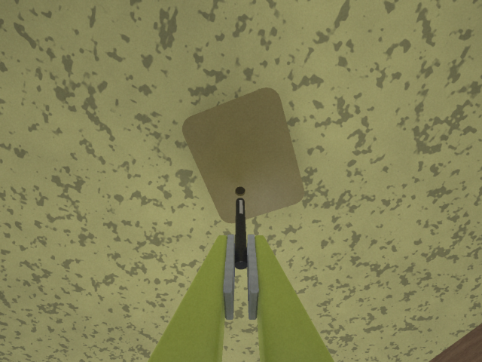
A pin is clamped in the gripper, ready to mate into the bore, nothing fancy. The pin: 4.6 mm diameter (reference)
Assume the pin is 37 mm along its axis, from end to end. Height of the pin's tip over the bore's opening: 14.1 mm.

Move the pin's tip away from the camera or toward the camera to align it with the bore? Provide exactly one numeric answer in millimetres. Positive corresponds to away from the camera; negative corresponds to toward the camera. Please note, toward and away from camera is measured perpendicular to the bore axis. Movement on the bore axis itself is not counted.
0.2
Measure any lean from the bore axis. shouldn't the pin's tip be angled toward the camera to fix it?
no
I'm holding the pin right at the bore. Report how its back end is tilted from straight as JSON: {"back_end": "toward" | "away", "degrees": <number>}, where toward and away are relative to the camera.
{"back_end": "away", "degrees": 11}
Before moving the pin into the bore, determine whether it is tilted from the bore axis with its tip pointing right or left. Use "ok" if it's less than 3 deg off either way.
ok
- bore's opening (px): x=240, y=191
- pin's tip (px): x=240, y=201
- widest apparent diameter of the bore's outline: 10 px
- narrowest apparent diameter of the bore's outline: 9 px
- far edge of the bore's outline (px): x=240, y=196
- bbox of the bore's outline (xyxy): [235, 186, 245, 196]
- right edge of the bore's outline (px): x=245, y=191
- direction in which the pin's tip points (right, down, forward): [-0.01, -0.50, 0.87]
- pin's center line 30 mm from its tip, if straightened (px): x=240, y=236
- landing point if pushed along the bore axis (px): x=240, y=191
